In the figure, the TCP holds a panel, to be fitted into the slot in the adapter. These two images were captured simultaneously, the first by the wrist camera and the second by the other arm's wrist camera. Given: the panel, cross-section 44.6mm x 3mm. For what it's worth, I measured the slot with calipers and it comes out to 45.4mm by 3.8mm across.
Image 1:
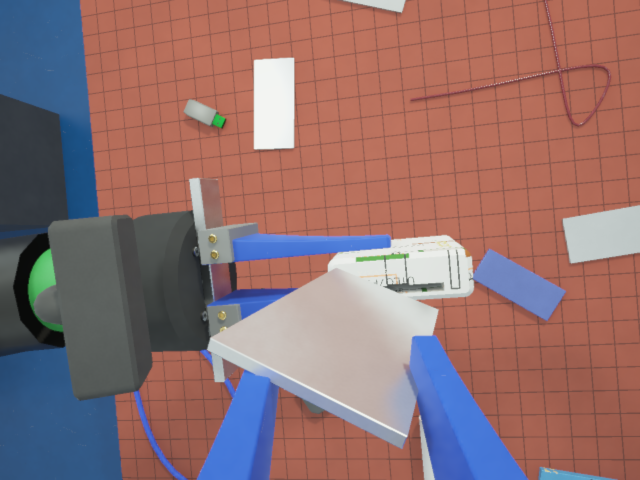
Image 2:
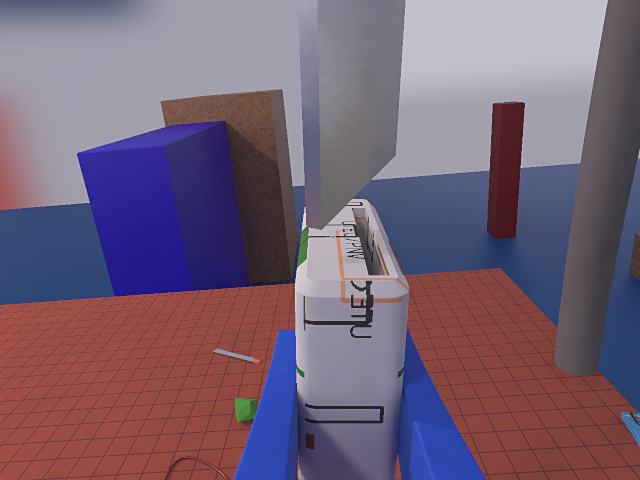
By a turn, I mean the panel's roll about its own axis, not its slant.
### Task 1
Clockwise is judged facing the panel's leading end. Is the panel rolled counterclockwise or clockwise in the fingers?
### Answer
counterclockwise
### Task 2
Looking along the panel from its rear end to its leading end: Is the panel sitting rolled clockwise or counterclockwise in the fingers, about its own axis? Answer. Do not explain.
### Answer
clockwise
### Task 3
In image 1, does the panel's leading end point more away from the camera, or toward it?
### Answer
away
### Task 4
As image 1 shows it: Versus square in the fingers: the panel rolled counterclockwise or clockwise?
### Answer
clockwise
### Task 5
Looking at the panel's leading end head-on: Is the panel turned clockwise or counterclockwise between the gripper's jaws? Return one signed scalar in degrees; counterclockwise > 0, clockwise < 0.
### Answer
+19
